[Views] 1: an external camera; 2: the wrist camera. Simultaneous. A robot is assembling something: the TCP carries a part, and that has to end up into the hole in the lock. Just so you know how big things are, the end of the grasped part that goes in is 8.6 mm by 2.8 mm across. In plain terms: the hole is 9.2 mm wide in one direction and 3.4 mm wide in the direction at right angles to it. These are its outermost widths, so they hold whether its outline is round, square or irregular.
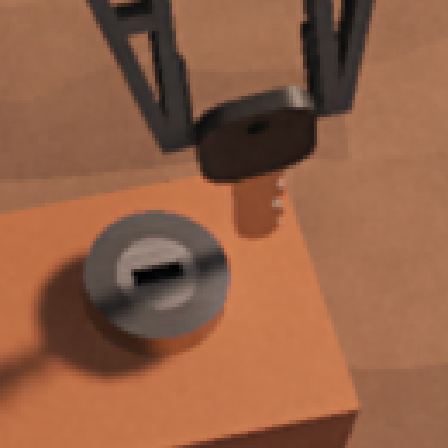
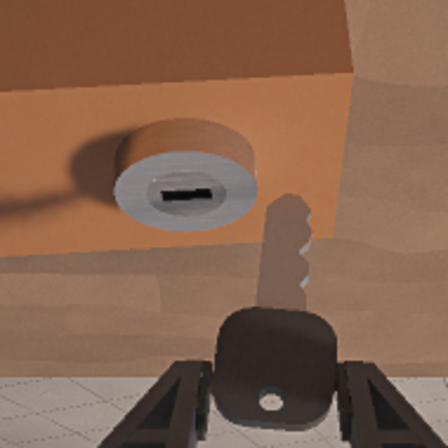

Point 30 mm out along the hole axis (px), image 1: [174, 183]
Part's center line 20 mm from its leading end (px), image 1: [257, 175]
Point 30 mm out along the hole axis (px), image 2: [190, 346]
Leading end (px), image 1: [259, 231]
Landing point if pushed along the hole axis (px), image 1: [256, 241]
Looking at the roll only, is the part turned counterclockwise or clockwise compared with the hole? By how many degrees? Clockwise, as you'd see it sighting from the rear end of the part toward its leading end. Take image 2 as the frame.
0.8° clockwise
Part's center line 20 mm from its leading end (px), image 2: [281, 298]
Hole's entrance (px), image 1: [157, 273]
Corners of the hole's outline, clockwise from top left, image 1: [130, 270], [180, 260], [185, 276], [135, 286]
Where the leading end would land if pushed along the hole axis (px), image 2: [290, 181]
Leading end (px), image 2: [291, 198]
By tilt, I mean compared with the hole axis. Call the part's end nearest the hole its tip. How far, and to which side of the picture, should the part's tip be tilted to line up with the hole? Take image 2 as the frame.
9.0° to the left
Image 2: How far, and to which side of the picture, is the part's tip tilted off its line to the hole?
9.0° to the right
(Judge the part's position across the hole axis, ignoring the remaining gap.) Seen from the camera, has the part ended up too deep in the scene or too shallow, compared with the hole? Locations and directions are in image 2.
Too shallow
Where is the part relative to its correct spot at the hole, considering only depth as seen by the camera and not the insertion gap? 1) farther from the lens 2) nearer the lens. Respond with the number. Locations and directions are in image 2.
2
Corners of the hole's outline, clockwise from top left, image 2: [160, 191], [211, 188], [212, 198], [162, 201]
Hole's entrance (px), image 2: [186, 194]
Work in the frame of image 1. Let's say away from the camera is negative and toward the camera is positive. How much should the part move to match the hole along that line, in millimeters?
+10.5 mm
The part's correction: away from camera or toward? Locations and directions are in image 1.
Toward the camera.
